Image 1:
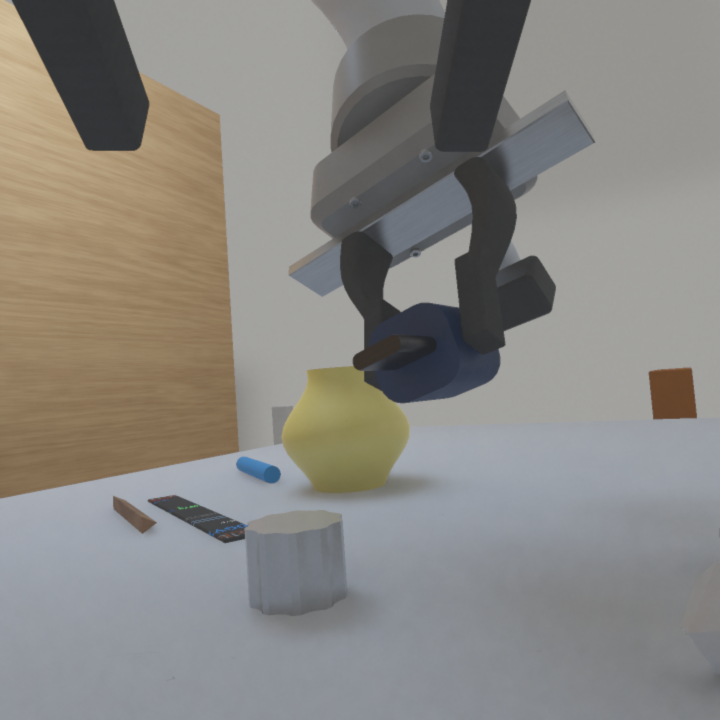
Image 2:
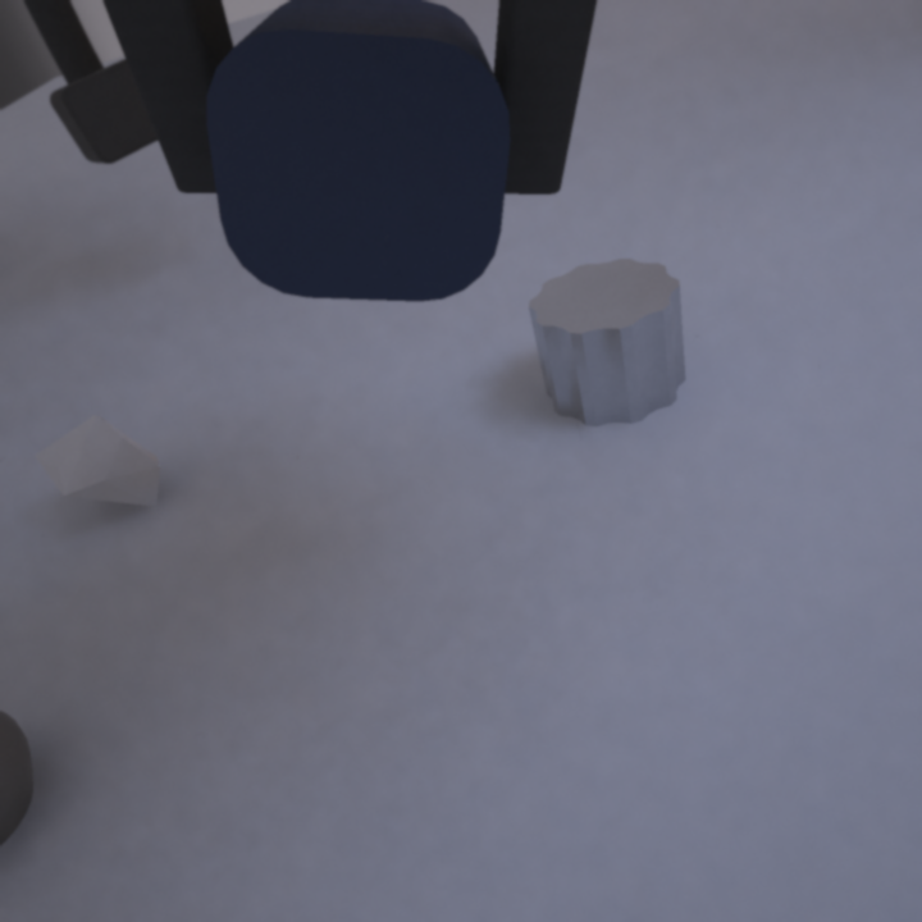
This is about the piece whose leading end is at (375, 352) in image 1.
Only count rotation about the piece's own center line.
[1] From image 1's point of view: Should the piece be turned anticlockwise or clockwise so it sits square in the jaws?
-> clockwise
